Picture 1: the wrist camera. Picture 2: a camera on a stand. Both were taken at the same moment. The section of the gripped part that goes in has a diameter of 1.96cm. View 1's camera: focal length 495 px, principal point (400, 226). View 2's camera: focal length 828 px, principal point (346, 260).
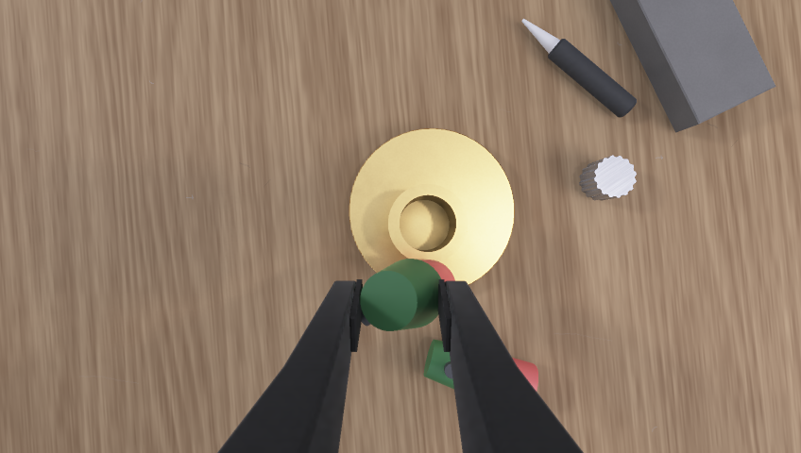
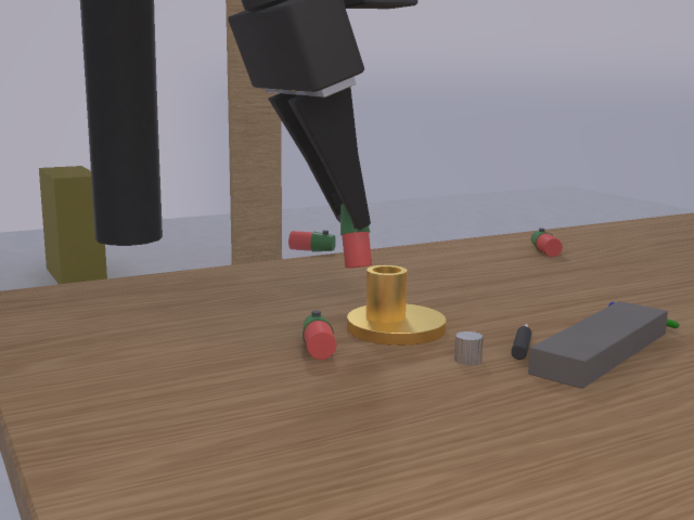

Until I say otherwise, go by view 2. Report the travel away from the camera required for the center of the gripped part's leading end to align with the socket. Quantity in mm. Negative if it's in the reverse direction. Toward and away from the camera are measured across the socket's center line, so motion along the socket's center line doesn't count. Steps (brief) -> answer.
Tip at (358, 266), socket at (386, 269)
Gap along the axis ≈ 4.5 mm
Pushed straight in, it lands at (358, 272)
Its miss has a component of 3.5 px toward the camera
Scale that way ≈ 0.34 px/mm
Offset = 3.5 / 0.34 = 10.3 mm
Answer: 10.3
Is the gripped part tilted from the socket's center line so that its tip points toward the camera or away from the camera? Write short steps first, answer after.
If it were straight, the gripped part would be seen about 76° from end-on
It's seen about 93° from end-on
Its tail end leans 93 - 76 = 17° away from the camera, so its tip points toward the camera
Answer: Toward
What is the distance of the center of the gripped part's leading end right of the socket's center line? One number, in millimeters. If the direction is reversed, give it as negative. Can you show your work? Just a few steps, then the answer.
Tip at (358, 266), socket at (386, 269)
Gap along the axis ≈ 4.5 mm
Pushed straight in, it lands at (358, 272)
Its miss has a component of 28.2 px left
Scale that way ≈ 1.38 px/mm
Offset = 28.2 / 1.38 = 20.4 mm
Answer: -20.4
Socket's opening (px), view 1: (427, 223)
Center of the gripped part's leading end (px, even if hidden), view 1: (429, 286)
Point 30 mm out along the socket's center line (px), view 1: (434, 221)
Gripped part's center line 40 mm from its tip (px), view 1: (394, 298)
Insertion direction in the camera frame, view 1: [-0.01, 0.02, 1.00]
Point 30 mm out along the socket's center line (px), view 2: (387, 229)
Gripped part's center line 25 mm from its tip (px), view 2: (355, 232)
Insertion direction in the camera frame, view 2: [-0.01, 0.97, 0.24]
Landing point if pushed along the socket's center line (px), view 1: (428, 285)
